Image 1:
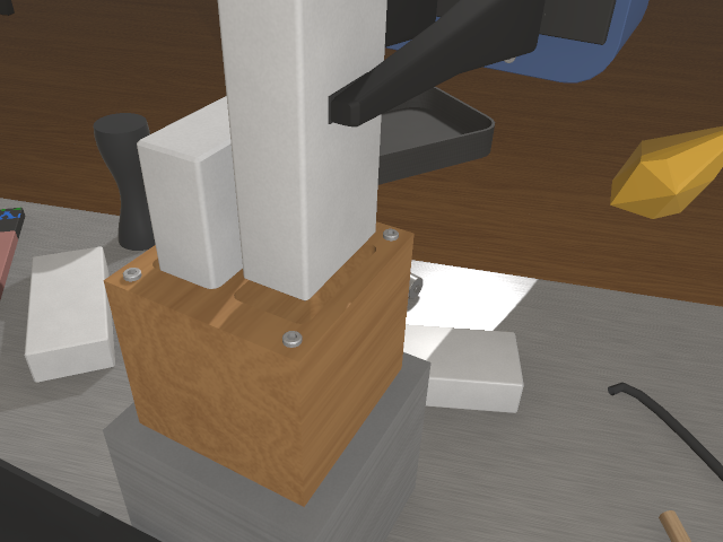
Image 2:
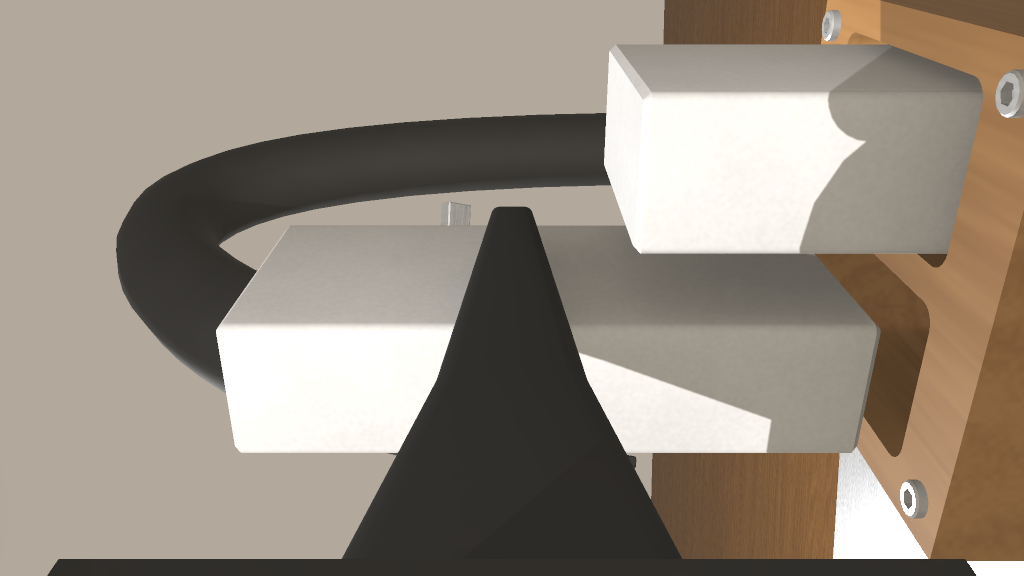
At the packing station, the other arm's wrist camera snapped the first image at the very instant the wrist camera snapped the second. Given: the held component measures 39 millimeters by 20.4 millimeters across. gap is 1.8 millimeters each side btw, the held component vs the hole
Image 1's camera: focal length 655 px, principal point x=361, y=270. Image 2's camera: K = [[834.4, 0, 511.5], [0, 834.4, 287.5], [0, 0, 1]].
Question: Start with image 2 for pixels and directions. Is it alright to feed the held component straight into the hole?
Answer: Yes. It's lined up and straight, so guide it straight in.
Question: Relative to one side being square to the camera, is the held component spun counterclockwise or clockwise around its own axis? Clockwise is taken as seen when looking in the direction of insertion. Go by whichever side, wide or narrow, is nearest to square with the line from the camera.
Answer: Clockwise
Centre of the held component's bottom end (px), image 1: x=313, y=255
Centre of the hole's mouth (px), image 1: x=309, y=270
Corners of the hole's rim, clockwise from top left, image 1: x=229, y=297, x=312, y=225, x=380, y=246, x=304, y=326
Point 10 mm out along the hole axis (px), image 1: x=308, y=241
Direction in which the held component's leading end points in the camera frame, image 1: [-0.03, 0.81, 0.59]
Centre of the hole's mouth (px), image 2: x=855, y=320
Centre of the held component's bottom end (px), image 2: x=822, y=328
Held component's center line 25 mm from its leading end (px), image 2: x=661, y=328
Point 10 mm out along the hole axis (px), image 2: x=791, y=320
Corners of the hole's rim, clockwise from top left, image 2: x=821, y=203, x=934, y=311, x=897, y=466, x=801, y=326
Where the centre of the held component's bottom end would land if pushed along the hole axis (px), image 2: x=856, y=328
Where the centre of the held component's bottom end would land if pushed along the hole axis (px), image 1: x=313, y=270
